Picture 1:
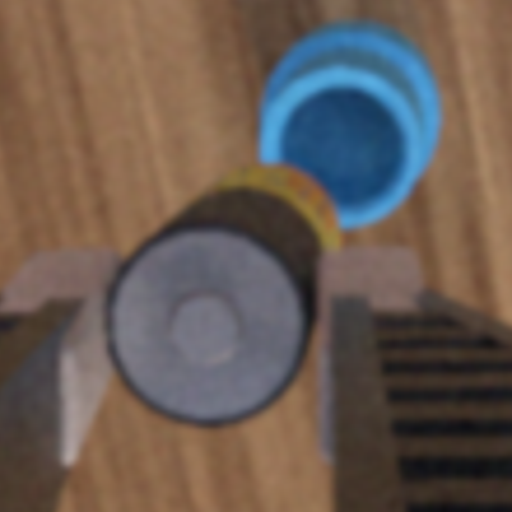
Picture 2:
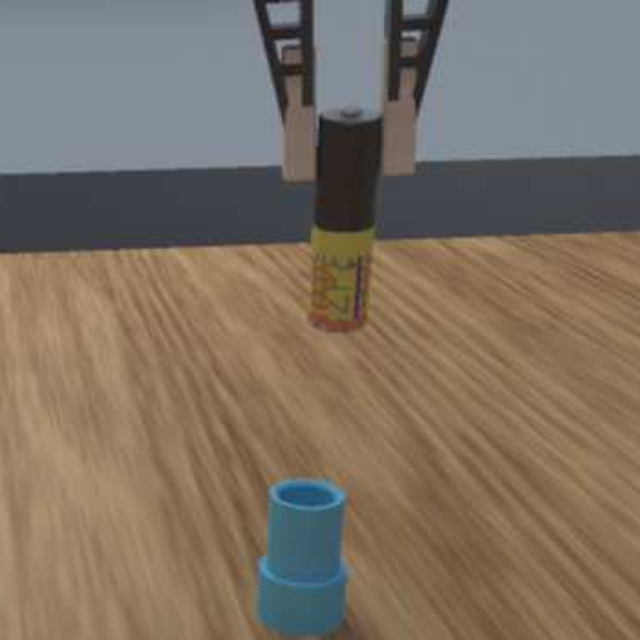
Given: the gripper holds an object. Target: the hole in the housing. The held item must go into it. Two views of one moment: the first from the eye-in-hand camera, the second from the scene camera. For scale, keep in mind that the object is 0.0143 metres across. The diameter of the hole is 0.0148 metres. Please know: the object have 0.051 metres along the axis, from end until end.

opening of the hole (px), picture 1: (340, 148)
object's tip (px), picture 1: (266, 236)
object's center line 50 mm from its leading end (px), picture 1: (206, 325)
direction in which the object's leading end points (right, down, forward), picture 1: [0.07, -0.04, 1.00]
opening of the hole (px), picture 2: (307, 493)
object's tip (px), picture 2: (337, 322)
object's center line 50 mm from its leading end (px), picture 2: (350, 114)
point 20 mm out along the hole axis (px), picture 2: (311, 421)
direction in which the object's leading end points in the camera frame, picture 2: [0.03, 0.87, 0.49]
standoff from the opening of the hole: 45.5 mm
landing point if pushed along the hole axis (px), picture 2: (325, 493)
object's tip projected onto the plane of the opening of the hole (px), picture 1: (301, 153)
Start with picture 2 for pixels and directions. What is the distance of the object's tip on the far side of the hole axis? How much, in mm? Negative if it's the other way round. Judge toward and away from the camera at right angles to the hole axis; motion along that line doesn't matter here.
1.0
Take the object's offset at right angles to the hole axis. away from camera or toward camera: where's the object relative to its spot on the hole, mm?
away from camera, 1.0 mm
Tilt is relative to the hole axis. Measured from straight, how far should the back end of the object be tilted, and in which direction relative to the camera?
6°, away from the camera
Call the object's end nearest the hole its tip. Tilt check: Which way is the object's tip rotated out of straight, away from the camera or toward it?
The tip is rotated 6° away from the camera.
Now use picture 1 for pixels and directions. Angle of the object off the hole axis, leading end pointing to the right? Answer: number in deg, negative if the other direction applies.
-1
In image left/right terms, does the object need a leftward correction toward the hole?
No
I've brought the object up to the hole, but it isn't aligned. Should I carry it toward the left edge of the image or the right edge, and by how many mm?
The right edge, 4.6 mm
